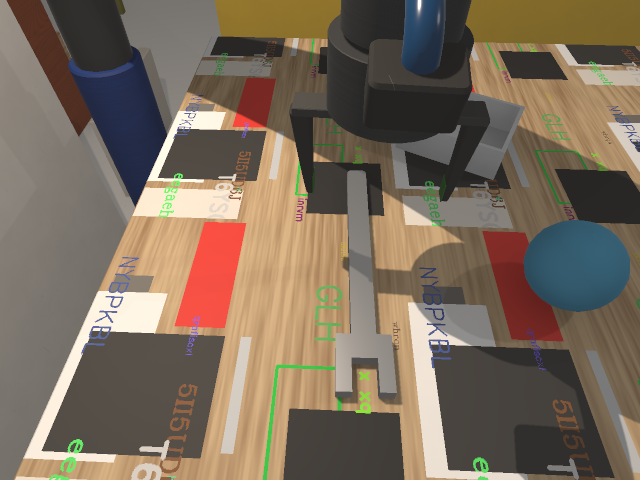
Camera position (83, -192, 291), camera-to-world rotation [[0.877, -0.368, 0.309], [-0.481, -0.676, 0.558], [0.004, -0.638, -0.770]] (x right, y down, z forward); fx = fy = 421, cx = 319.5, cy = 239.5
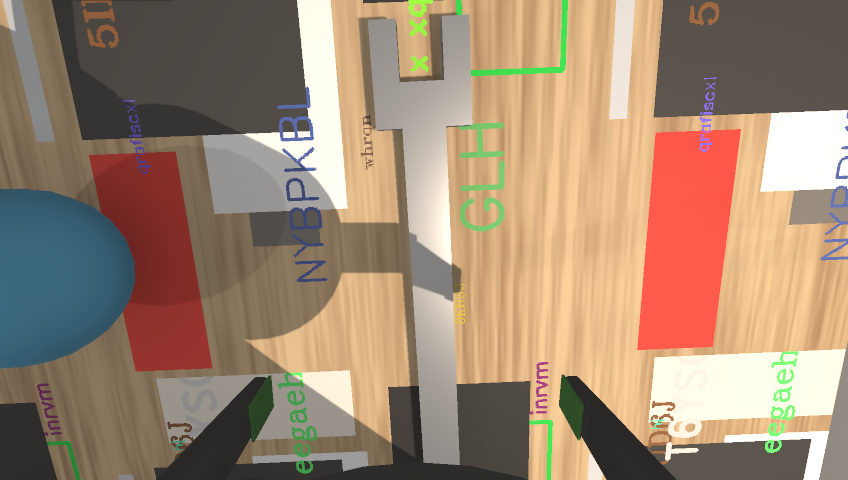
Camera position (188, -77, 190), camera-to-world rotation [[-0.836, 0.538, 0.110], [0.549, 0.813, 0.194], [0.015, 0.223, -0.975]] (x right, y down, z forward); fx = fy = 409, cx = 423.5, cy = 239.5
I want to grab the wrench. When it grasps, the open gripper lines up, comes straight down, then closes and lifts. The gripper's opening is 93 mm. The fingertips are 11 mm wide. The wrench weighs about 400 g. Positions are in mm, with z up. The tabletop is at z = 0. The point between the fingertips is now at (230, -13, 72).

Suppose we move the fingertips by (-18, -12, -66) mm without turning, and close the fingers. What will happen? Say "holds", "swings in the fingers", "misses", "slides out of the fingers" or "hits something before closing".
holds

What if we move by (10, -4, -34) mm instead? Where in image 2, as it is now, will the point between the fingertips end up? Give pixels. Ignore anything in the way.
(391, 345)
